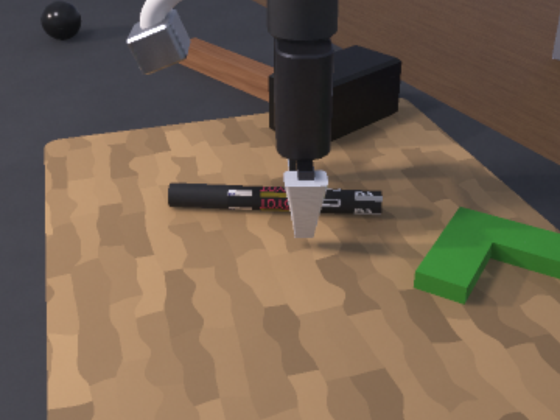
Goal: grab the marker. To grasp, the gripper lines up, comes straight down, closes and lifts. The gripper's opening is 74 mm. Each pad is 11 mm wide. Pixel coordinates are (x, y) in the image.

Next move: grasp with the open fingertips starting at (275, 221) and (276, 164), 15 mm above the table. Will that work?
No.
